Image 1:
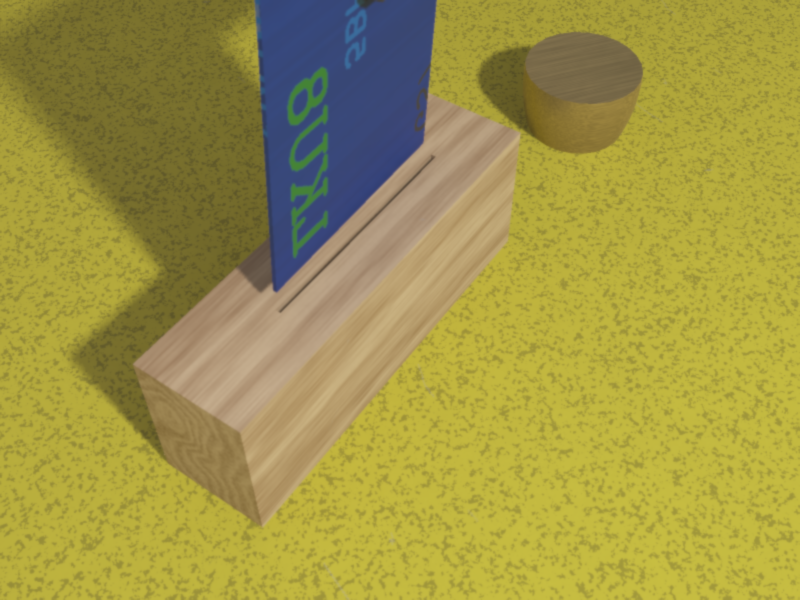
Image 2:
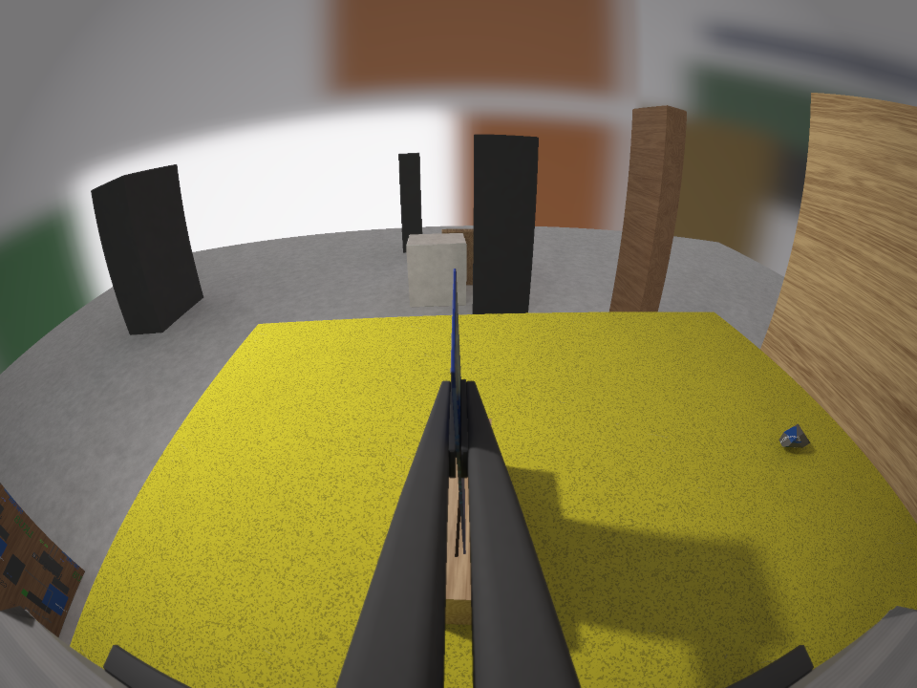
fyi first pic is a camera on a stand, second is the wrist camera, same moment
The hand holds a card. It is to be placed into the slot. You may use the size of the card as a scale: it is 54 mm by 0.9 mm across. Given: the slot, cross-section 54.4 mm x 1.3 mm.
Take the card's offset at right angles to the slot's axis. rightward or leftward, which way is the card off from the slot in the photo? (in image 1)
leftward

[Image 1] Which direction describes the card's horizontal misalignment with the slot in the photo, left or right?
Left

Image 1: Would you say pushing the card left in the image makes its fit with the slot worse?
Yes

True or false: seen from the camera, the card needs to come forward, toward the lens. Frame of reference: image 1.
True

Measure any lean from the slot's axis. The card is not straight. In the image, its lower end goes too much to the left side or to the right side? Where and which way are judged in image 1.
left

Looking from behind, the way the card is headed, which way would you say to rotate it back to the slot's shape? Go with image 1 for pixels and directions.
Clockwise.
